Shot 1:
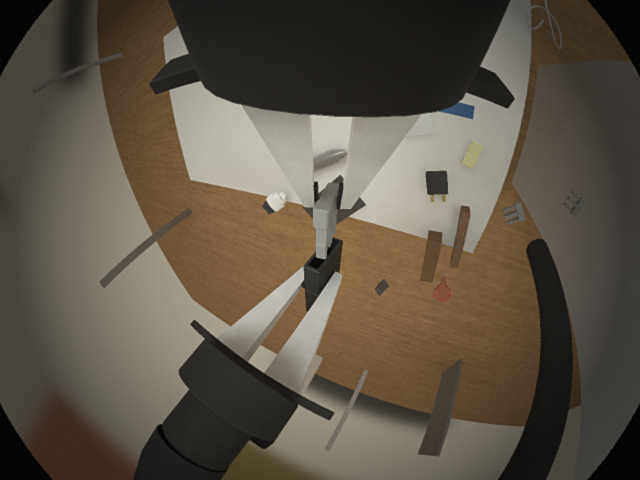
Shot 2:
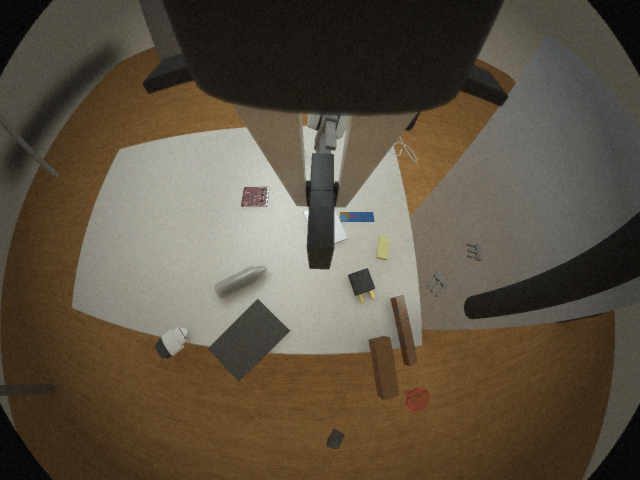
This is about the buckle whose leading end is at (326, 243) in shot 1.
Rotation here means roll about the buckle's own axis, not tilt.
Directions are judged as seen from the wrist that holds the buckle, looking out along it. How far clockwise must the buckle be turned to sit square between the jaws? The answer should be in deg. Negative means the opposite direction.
-13
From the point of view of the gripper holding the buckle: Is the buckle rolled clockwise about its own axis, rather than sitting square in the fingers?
Yes
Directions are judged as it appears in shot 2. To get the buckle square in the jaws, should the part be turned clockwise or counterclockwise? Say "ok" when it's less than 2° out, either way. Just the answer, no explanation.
Clockwise
